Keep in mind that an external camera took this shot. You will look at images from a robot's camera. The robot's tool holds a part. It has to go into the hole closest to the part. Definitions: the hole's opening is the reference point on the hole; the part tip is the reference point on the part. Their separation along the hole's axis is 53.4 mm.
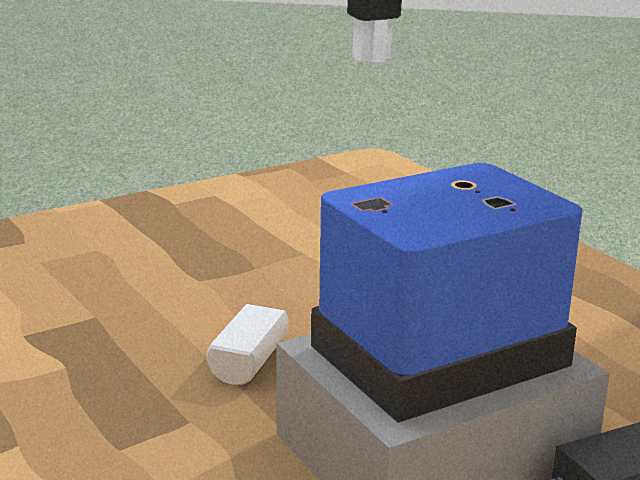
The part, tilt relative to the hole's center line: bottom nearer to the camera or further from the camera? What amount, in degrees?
2 deg further
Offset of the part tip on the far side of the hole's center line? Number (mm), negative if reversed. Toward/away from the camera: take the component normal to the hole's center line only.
+3.2
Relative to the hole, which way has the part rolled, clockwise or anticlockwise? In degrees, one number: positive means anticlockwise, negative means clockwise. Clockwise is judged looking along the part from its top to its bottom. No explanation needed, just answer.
-4
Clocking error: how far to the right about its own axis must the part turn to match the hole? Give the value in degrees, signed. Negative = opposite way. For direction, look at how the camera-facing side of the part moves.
+4
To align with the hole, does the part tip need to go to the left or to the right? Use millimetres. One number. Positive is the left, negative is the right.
-2.0
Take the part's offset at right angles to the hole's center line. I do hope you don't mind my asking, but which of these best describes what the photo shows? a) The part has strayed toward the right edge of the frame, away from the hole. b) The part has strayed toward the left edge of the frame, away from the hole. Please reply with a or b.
b
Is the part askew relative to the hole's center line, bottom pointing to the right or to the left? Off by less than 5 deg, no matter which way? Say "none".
none
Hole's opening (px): (371, 204)
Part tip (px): (371, 58)
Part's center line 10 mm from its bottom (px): (372, 30)
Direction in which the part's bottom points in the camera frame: [-0.03, 0.90, 0.44]
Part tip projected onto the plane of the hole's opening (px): (366, 200)
